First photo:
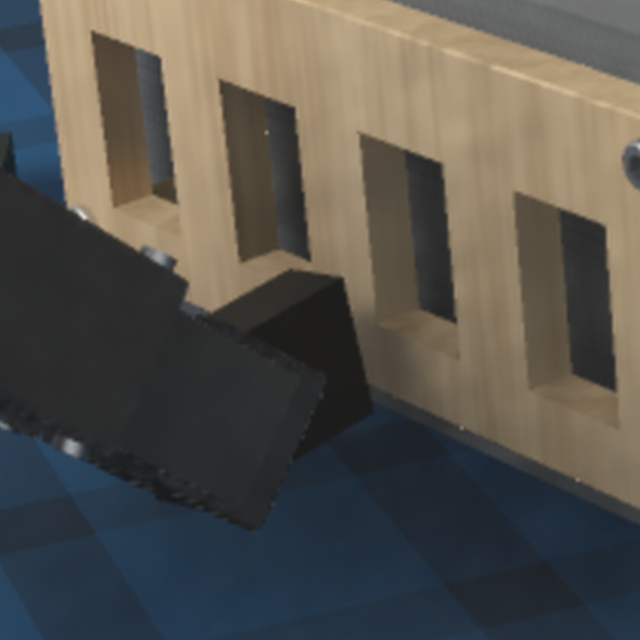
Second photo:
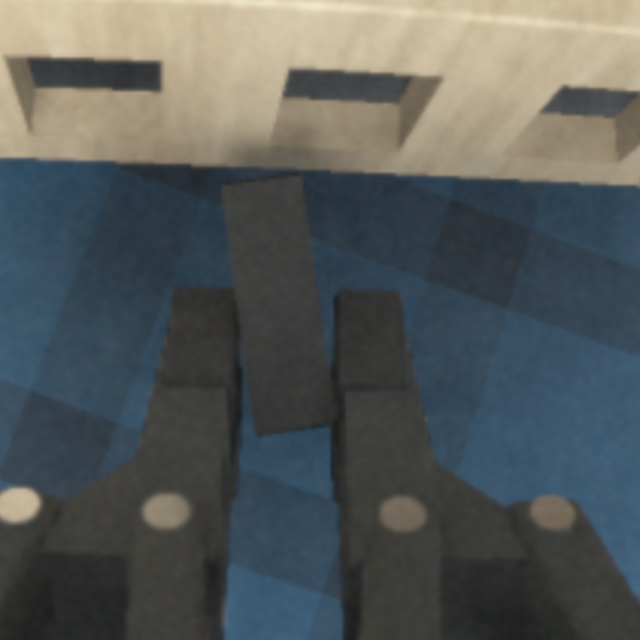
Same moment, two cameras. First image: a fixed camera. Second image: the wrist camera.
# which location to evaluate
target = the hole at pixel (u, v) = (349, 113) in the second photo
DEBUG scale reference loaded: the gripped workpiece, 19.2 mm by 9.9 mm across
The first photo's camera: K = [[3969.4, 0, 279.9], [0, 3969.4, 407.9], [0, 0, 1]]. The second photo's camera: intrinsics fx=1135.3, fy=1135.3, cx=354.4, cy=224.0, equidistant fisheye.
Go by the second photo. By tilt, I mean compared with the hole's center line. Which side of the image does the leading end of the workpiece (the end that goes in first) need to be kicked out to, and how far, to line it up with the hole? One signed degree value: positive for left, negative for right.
-8.6°

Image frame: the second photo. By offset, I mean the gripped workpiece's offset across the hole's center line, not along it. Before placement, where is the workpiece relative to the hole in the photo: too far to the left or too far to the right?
It's too far to the left.

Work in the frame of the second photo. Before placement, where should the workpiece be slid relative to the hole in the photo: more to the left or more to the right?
It should be slid more to the right.

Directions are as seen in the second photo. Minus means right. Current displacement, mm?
10.9 mm

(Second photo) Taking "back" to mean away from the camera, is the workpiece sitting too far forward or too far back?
too far back

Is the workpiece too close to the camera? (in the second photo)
No.

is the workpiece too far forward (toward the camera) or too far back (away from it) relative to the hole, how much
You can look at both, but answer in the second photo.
too far back, 12.4 mm

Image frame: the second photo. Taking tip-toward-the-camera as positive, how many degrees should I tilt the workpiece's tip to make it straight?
-4.7 degrees
